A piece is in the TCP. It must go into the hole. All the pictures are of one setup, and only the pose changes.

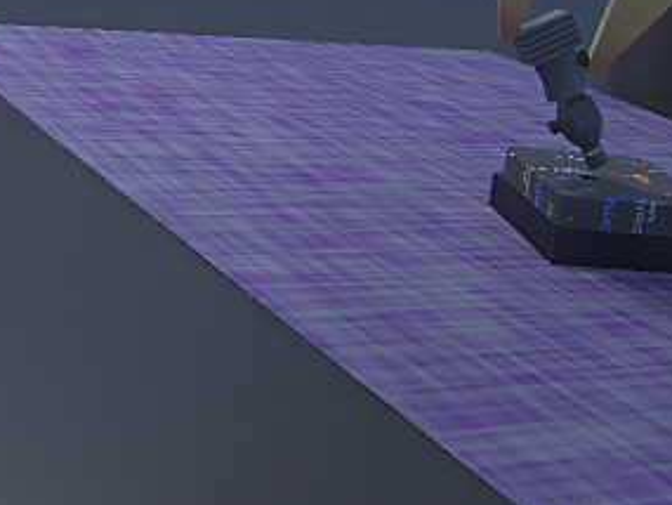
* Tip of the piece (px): (598, 165)
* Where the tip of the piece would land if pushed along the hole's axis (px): (596, 177)
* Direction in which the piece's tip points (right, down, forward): [0.39, 0.91, 0.13]

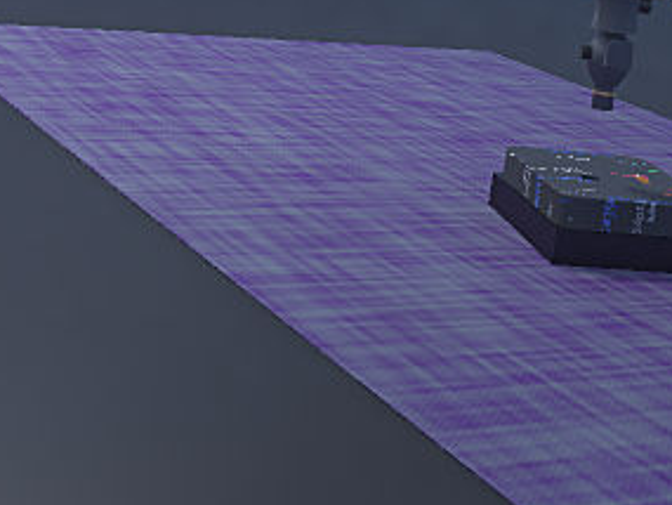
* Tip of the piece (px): (601, 108)
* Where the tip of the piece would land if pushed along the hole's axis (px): (590, 178)
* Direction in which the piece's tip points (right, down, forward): [-0.14, 0.98, 0.12]

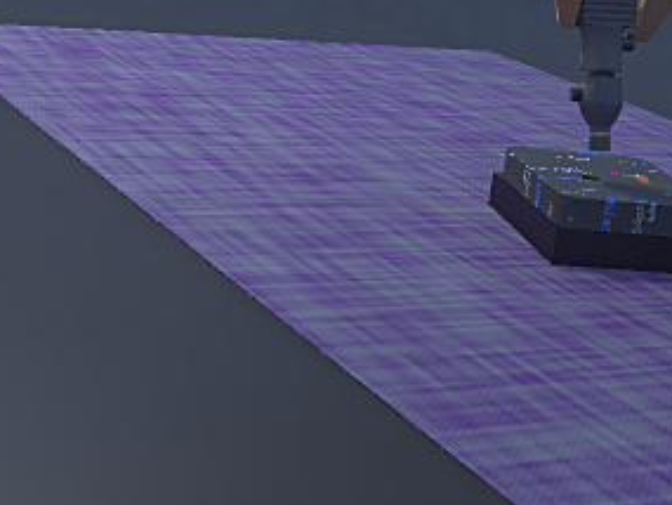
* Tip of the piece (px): (599, 150)
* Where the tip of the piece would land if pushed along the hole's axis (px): (594, 180)
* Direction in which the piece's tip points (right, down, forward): [-0.03, 1.00, -0.09]

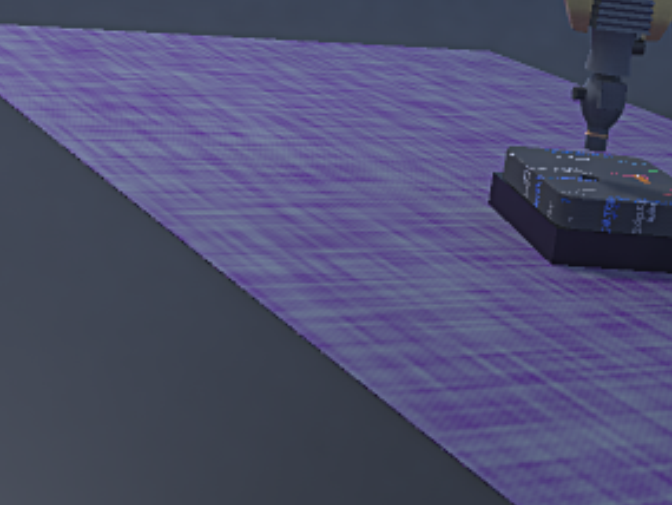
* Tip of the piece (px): (594, 149)
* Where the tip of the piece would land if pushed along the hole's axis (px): (590, 178)
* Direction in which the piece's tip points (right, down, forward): [-0.15, 0.98, 0.12]

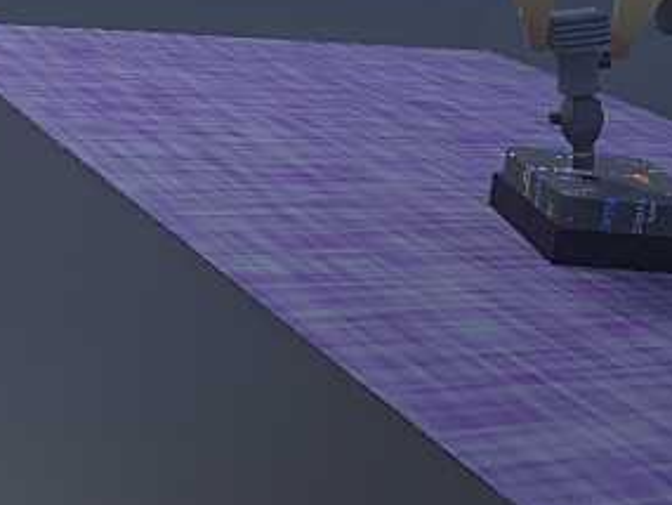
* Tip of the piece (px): (583, 168)
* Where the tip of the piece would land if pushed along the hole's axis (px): (582, 175)
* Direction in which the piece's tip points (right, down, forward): [0.07, 0.99, 0.15]

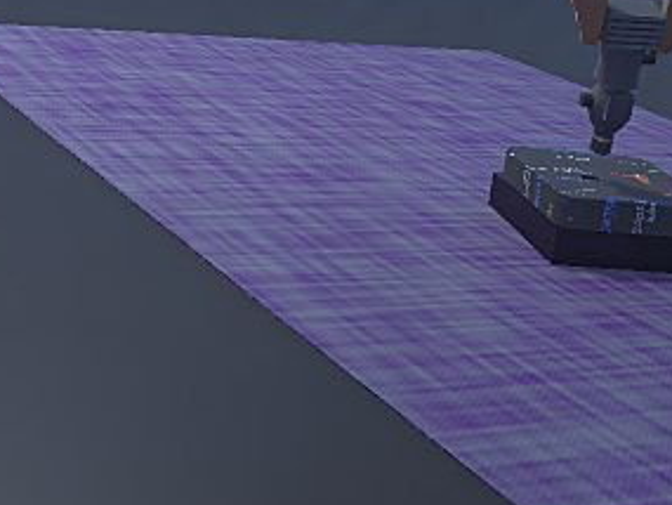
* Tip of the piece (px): (600, 150)
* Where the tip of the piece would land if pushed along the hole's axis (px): (595, 178)
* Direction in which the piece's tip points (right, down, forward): [-0.16, 0.91, 0.39]

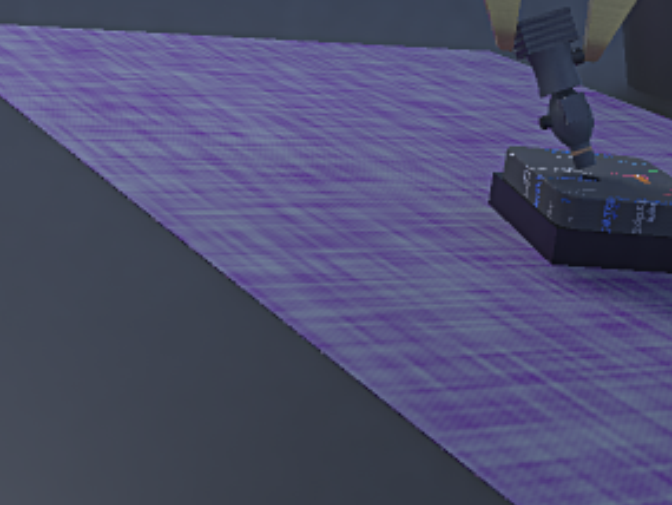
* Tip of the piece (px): (586, 167)
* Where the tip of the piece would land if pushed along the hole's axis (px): (585, 177)
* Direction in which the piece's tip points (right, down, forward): [0.31, 0.95, -0.11]

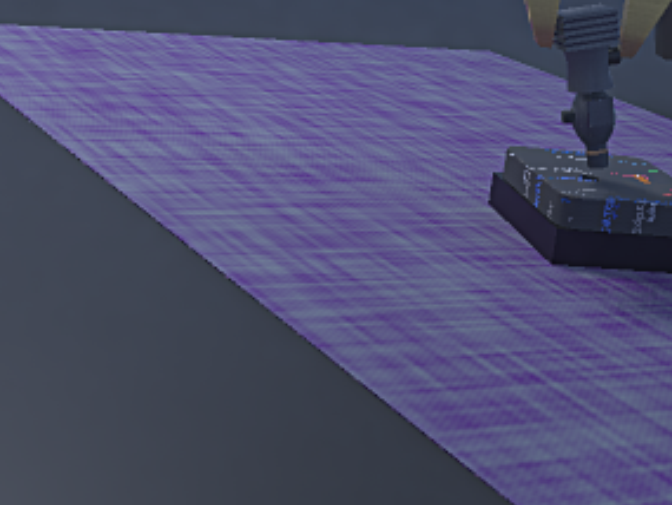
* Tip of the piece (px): (598, 166)
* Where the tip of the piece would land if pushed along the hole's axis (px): (596, 179)
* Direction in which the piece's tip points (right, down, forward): [0.12, 0.98, 0.14]
